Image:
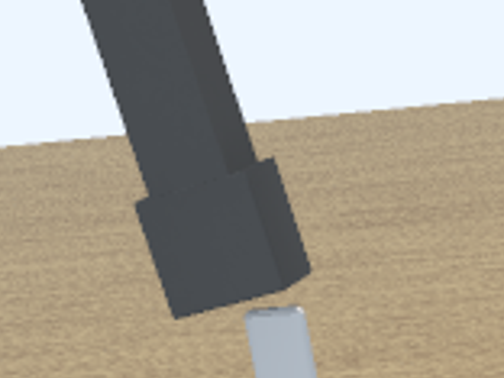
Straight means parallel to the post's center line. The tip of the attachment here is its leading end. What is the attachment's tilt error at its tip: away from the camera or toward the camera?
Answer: The tip is off by 7° toward the camera.
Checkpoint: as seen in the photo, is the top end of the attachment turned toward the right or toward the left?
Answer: left
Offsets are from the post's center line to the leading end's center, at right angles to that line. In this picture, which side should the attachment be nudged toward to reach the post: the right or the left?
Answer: It should be nudged toward the right.
